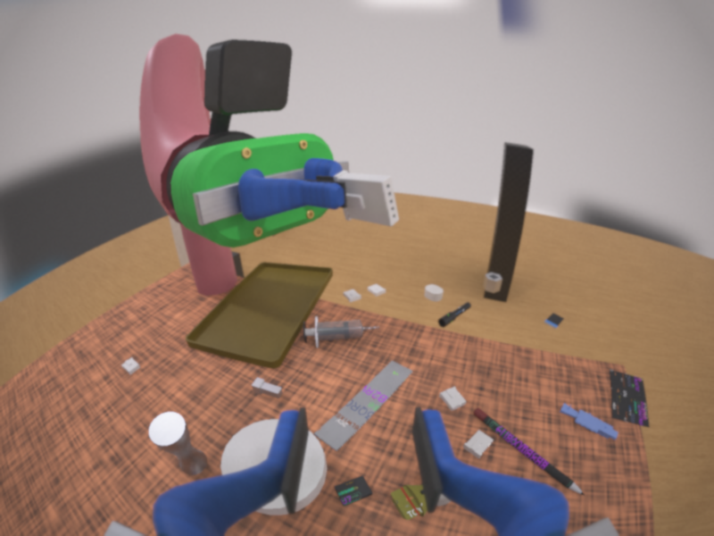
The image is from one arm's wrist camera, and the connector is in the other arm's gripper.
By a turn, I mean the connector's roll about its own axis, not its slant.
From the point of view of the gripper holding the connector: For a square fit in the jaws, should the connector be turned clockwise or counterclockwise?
Counterclockwise

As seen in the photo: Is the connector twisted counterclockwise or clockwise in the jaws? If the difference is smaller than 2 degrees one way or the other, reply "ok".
Counterclockwise
